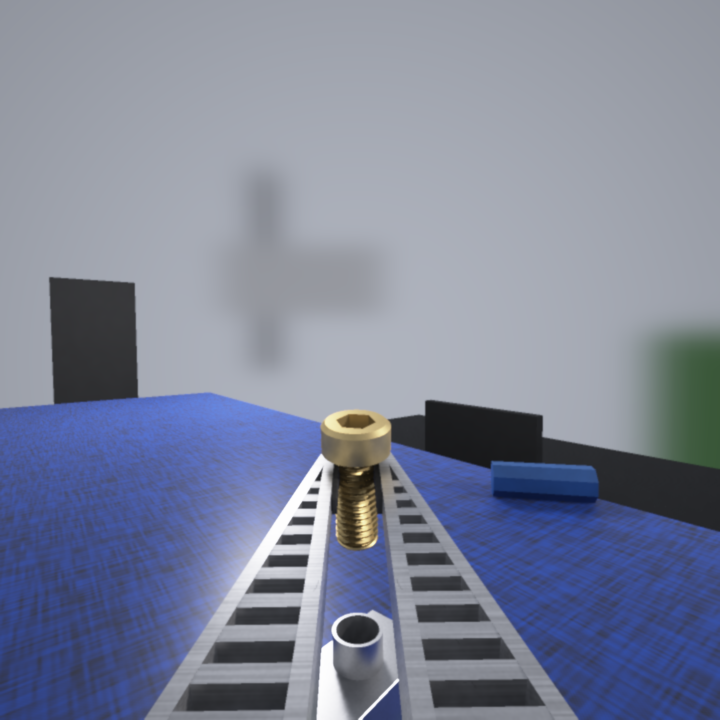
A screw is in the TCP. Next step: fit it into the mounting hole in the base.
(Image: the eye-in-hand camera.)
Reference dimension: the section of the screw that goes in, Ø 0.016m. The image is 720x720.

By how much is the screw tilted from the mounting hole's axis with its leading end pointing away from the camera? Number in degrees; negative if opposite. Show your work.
If it were straight, the screw would be seen about 65° from end-on
It's seen about 53° from end-on
Its top leans 65 - 53 = 12° toward the camera, so its leading end points away from the camera
=> 12
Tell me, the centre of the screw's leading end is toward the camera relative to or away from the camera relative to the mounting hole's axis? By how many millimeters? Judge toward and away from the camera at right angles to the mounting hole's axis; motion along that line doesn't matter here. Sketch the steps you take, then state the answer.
Leading end at (357, 537), mounting hole at (357, 629)
Gap along the axis ≈ 35.4 mm
Pushed straight in, it lands at (358, 628)
Its miss has a component of 0.1 px away from the camera
Scale that way ≈ 1.75 px/mm
Offset = 0.1 / 1.75 = 0.1 mm
=> Away, 0.1 mm
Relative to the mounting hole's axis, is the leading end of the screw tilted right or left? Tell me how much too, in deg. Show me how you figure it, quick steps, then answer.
Leading end at (357, 537)
30 mm back along its center line: (356, 466)
If it were straight, that would be at (356, 459)
The difference has a component of 0.1 px left
At about 2.71 px/mm, that's 0.1 / 2.71 = 0.0 mm
Its top leans asin(0.0 / 30) = 0° that way
=> 0 deg
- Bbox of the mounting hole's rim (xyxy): [335, 615, 379, 644]
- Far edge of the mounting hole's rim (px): (357, 615)
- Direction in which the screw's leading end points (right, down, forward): [0.01, 0.97, 0.25]
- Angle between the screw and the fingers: 90 deg
